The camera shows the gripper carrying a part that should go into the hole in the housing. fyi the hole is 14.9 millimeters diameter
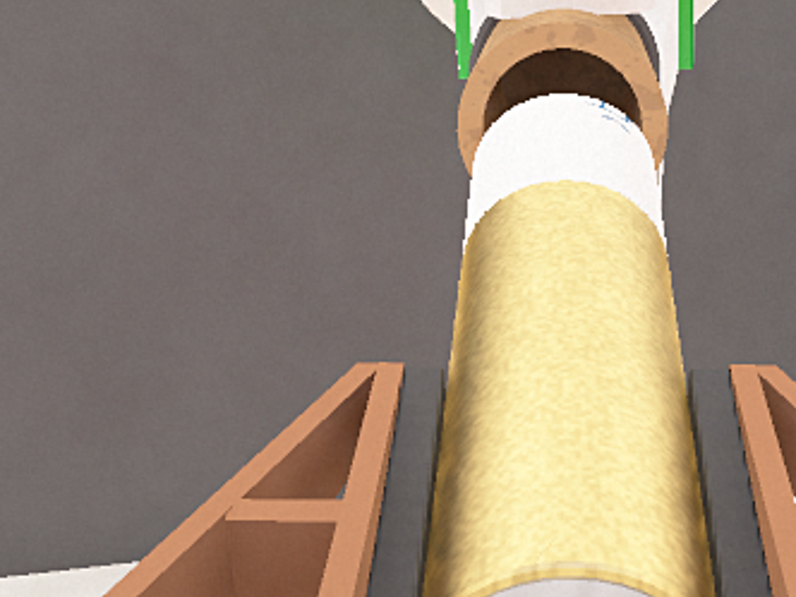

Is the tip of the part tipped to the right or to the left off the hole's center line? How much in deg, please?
1° left
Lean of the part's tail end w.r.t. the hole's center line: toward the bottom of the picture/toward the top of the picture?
Down
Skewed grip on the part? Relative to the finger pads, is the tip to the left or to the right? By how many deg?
0°
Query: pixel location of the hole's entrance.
(562, 127)
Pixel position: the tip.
(563, 175)
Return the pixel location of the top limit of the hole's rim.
(562, 48)
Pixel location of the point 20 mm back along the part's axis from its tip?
(565, 317)
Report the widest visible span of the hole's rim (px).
160
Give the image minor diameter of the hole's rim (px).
156
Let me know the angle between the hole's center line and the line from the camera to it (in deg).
11
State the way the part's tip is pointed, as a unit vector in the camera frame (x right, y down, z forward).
[0.00, -0.48, 0.88]
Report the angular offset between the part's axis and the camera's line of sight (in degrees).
28
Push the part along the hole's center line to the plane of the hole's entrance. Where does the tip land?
(565, 128)
